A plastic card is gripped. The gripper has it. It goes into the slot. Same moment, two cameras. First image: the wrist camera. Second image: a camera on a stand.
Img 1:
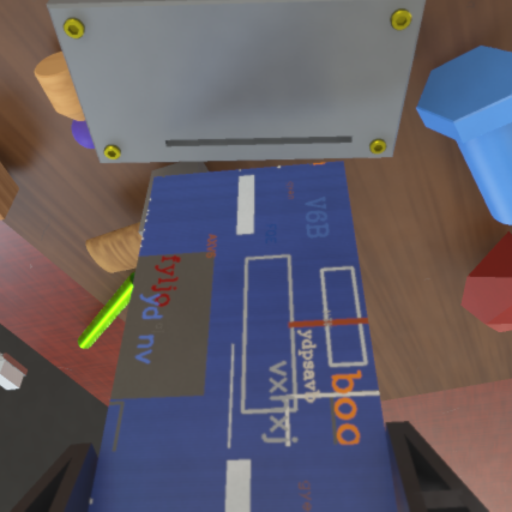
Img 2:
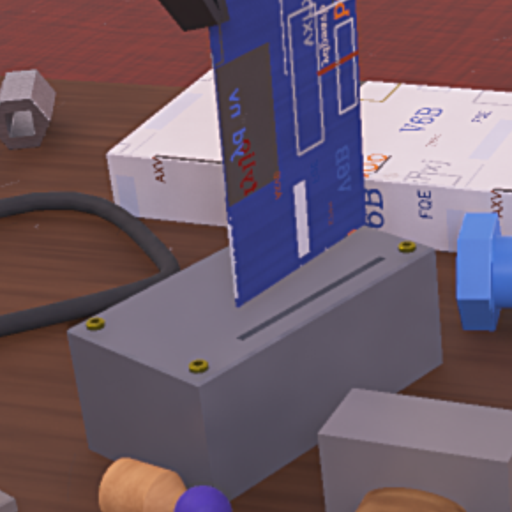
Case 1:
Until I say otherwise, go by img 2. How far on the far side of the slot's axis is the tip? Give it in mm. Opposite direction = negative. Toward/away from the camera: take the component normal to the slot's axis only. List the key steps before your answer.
Img 2: tip at (303, 264), slot at (313, 296)
Img 1: tip at (247, 169), slot at (258, 141)
Let g be the gap along the axis, d the offset away from img 2's camera, and s the offset to the right in img 2
s ≈ -1.6 mm
In img 2 it looks 8.8 mm out along the axis: 0.89 g + 0.46 d = 8.8
In img 1 it looks 7.9 mm out along the axis: 0.62 g - 0.58 d + 0.52 s = 7.9
Solving: g = 11.4 mm, d = -2.9 mm
Answer: -2.9
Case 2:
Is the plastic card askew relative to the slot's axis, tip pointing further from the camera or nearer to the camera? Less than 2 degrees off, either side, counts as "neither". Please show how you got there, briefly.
If it were straight, the plastic card would be seen about 64° from end-on
It's seen about 61° from end-on
Its back end leans 64 - 61 = 3° nearer to the camera, so its tip points further from the camera
Answer: Further
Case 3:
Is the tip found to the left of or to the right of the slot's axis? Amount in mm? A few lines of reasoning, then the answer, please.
Tip at (303, 264), slot at (313, 296)
Gap along the axis ≈ 11.4 mm
Pushed straight in, it lands at (308, 302)
Its miss has a component of 6.2 px to the left
Scale that way ≈ 3.77 px/mm
Offset = 6.2 / 3.77 = 1.6 mm
Answer: Left, 1.6 mm
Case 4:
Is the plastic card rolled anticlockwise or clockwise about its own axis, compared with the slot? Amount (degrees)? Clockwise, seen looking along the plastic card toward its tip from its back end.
Anticlockwise, 5 degrees
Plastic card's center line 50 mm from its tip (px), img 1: (243, 330)
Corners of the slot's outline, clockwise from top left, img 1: (164, 140), (352, 136), (352, 142), (166, 146)
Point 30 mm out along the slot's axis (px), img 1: (258, 214)
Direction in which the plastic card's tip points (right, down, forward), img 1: [0.00, -0.75, 0.66]
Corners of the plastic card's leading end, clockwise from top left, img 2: (239, 305), (360, 225), (363, 226), (242, 306)
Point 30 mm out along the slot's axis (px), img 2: (302, 193)
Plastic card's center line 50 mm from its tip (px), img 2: (290, 85)
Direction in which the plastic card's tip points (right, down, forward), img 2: [0.02, 0.84, 0.55]
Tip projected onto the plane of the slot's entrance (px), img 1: (248, 144)
